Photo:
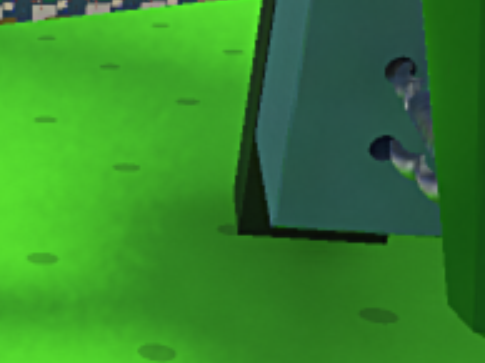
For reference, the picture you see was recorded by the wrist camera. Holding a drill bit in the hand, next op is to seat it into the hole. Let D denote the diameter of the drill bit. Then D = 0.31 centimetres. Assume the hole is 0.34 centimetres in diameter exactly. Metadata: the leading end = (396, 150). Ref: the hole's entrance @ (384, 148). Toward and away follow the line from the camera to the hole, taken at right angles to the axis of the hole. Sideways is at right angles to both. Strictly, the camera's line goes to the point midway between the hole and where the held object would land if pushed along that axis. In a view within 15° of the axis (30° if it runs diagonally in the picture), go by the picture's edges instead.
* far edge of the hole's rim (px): (389, 159)
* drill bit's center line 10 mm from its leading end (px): (429, 178)
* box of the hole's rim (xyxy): [369, 135, 399, 161]
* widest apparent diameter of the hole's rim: 31 px
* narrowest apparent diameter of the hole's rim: 25 px
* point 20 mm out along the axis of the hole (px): (410, 203)
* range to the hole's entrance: 17.0 cm
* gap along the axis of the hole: 7.2 mm
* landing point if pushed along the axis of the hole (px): (387, 132)
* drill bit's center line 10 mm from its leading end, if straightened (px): (410, 177)

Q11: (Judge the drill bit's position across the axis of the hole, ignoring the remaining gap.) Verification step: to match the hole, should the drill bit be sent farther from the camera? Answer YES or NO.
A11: YES

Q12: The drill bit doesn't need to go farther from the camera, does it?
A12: Yes, it does.

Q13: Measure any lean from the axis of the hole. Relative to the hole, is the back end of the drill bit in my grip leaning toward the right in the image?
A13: Yes
